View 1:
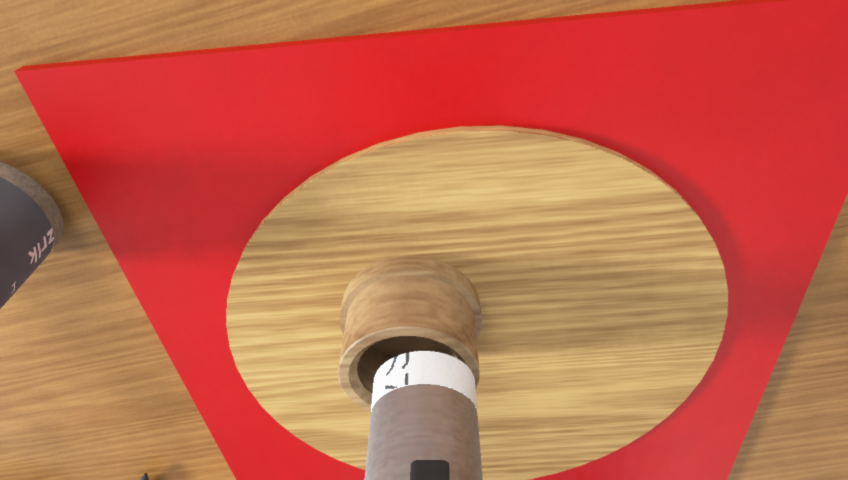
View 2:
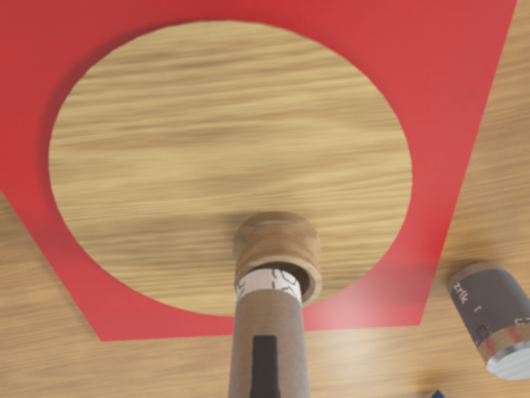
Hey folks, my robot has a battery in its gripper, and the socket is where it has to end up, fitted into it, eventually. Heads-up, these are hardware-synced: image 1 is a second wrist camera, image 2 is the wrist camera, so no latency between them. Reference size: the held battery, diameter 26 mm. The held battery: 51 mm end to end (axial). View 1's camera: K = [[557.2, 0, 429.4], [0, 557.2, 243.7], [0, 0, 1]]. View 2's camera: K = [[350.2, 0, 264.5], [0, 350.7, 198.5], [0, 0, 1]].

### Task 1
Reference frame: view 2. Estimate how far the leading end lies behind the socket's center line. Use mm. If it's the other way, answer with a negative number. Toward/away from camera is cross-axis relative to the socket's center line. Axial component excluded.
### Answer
0
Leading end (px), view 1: (424, 383)
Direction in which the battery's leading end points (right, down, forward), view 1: [0.00, -0.62, 0.78]
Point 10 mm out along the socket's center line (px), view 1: (407, 410)
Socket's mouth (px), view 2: (278, 287)
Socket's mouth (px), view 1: (408, 377)
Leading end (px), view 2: (268, 290)
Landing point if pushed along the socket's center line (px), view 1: (424, 378)
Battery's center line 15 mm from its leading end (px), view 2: (268, 321)
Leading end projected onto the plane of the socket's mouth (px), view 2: (268, 287)

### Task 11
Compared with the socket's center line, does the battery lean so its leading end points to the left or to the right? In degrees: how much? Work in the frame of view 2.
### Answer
0 degrees

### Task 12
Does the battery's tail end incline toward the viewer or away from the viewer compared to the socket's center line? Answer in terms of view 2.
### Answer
Toward

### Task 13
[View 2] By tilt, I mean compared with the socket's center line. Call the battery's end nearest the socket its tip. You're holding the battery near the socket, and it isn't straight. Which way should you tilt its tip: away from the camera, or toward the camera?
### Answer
toward
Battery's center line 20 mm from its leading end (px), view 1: (423, 454)
